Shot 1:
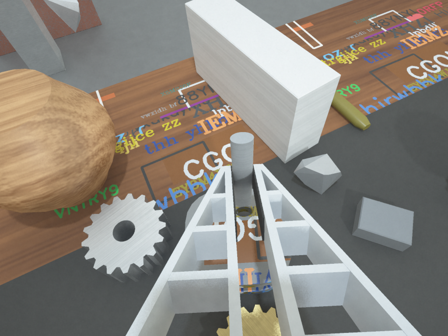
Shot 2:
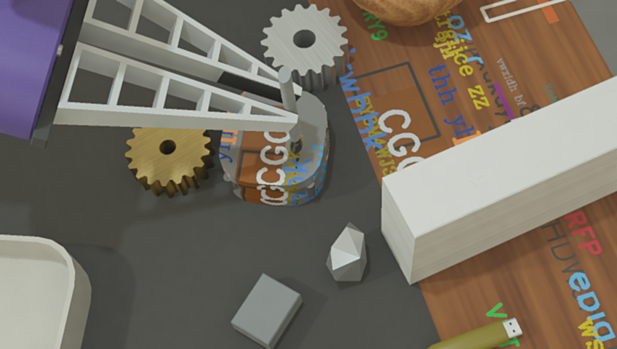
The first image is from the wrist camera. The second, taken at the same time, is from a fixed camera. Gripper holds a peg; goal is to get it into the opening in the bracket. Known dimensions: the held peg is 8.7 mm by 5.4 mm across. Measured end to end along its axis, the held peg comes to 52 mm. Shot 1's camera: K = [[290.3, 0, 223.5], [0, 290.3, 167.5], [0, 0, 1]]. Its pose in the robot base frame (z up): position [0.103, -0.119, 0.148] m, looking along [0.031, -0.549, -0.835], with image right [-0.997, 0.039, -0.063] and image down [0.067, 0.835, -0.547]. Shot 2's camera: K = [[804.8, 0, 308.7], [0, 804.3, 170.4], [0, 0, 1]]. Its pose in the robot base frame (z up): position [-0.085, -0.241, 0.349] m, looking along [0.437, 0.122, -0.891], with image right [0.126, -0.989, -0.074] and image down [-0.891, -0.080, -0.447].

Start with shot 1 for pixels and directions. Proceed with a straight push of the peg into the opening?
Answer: Yes. It's lined up and straight, so slide it straight in.
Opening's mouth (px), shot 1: (243, 211)
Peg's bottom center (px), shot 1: (243, 201)
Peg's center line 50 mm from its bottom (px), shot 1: (241, 141)
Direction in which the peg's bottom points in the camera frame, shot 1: [0.06, 0.55, 0.84]
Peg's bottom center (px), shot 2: (295, 134)
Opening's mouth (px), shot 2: (296, 145)
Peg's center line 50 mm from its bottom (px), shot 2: (284, 76)
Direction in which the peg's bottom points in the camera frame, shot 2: [0.07, 0.45, 0.89]
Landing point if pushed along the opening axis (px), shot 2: (297, 144)
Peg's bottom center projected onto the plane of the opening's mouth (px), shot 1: (243, 210)
